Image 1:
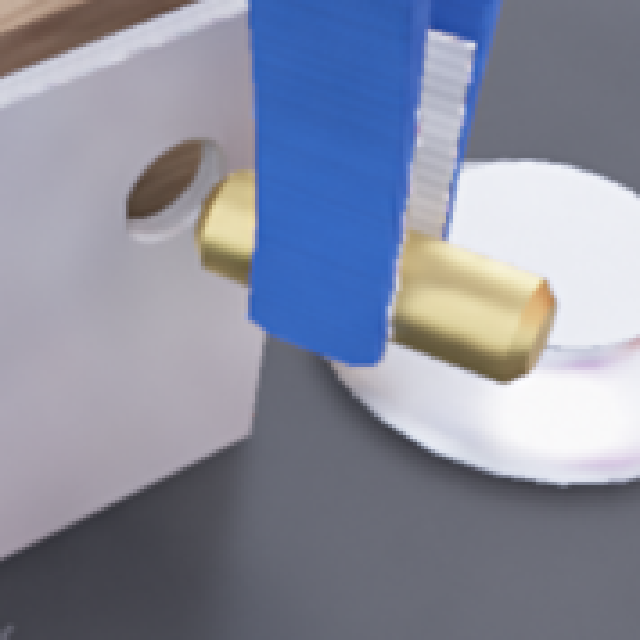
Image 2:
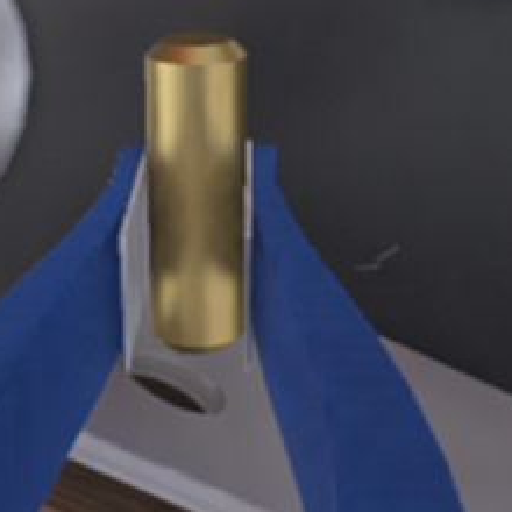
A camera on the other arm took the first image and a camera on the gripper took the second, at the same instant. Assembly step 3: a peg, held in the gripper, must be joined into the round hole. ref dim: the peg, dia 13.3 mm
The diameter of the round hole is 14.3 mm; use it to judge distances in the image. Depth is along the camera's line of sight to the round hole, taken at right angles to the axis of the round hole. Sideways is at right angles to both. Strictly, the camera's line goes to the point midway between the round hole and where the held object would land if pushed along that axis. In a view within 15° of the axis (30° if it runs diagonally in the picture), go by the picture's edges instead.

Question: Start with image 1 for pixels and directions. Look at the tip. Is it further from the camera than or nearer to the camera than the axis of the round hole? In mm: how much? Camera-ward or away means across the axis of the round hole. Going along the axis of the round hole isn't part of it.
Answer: nearer, 1.7 mm
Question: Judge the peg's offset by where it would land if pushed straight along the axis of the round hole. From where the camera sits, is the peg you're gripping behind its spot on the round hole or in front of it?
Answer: In front
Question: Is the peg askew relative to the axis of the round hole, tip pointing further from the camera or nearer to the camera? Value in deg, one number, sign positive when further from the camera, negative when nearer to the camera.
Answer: -13
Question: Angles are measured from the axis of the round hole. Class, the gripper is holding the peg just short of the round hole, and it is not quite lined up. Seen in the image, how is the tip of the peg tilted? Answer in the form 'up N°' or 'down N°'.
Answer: down 22°
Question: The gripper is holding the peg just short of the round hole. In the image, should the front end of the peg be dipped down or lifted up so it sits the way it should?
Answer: up
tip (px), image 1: [212, 214]
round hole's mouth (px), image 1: [175, 190]
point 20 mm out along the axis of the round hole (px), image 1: [275, 286]
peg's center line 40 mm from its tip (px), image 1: [524, 331]
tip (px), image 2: [198, 339]
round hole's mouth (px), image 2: [174, 380]
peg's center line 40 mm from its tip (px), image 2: [196, 54]
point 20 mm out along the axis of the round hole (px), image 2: [235, 255]
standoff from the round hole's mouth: 7.6 mm
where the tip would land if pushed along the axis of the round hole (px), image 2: [175, 387]
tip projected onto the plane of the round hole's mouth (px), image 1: [175, 179]
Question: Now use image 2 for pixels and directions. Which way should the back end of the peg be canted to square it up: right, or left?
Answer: It should be canted right.
